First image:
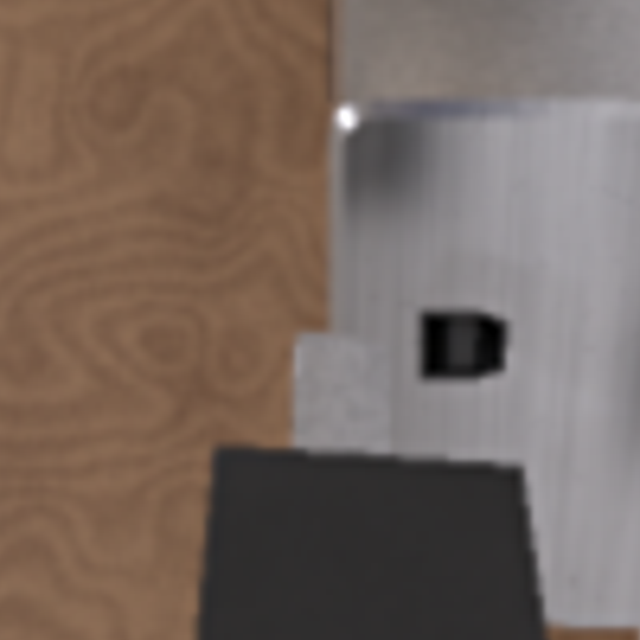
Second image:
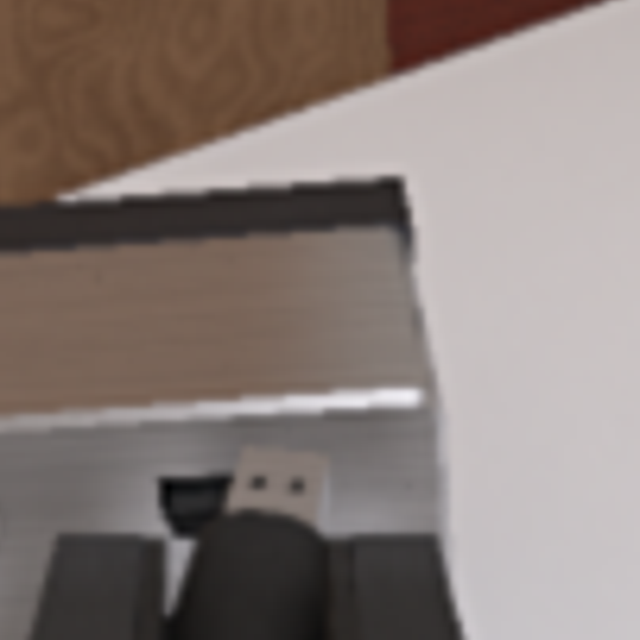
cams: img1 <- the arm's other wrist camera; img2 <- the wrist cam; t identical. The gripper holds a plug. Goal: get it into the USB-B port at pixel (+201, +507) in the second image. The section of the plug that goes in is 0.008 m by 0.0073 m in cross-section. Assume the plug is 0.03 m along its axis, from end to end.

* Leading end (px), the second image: (286, 481)
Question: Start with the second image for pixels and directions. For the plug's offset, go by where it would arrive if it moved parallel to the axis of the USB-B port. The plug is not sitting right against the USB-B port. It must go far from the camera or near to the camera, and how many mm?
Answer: Far from the camera, by 12 mm.
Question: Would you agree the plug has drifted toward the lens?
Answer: Yes
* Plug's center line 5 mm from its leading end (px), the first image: (339, 417)
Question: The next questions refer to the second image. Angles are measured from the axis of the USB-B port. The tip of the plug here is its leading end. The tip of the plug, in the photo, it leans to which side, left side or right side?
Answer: right
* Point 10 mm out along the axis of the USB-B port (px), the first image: (470, 428)
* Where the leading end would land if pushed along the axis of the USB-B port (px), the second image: (284, 409)
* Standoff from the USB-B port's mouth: 13 mm
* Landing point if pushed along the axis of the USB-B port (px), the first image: (340, 262)
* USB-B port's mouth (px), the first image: (463, 346)
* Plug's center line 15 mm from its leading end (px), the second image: (260, 585)
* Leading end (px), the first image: (339, 364)
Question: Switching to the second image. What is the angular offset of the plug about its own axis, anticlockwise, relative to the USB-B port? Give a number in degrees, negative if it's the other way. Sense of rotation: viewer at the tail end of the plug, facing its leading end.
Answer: -5
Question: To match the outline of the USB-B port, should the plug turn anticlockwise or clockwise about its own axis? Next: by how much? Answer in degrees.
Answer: 5 degrees anticlockwise
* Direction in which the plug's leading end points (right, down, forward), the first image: [0.01, -0.62, 0.79]
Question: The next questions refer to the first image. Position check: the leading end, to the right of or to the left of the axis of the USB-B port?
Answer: Left
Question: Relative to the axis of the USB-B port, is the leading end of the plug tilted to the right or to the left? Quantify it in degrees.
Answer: 0 degrees
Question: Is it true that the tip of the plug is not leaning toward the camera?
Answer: No
